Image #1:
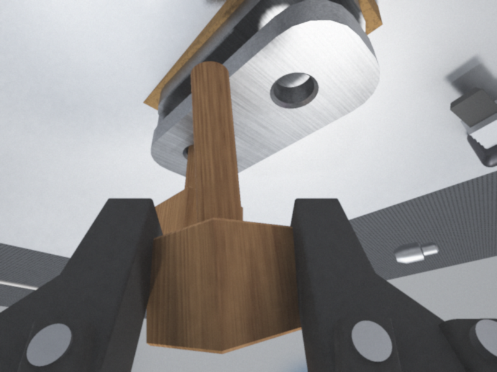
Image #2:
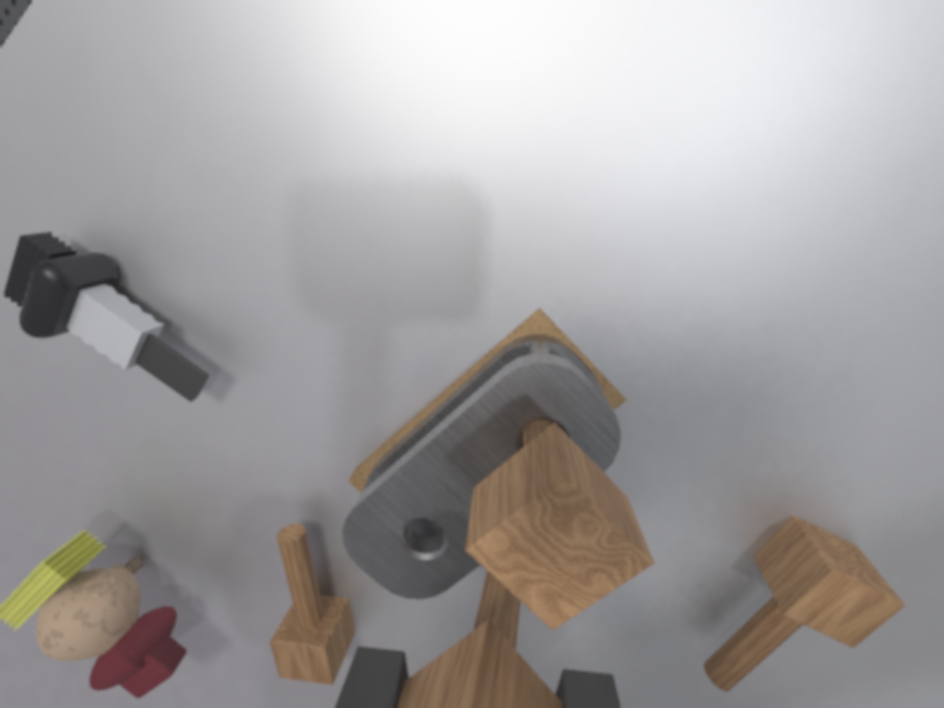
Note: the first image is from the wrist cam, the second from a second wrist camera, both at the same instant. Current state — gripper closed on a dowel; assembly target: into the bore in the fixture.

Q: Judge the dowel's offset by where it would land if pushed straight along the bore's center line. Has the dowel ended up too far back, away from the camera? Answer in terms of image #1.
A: No
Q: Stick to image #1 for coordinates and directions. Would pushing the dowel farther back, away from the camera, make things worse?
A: No
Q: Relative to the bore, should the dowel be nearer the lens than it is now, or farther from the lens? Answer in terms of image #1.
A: Farther
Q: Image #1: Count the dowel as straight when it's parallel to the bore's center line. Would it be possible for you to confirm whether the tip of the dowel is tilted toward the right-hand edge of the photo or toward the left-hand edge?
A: It is tilted toward the left-hand edge.
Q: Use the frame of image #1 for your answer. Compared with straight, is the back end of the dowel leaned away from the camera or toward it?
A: Away from the camera
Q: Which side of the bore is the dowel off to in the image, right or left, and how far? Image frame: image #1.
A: Left, 21 mm
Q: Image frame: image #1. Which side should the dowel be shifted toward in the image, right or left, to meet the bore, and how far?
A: Right, 21 mm
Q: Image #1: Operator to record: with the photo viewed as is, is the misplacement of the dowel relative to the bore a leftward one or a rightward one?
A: Leftward
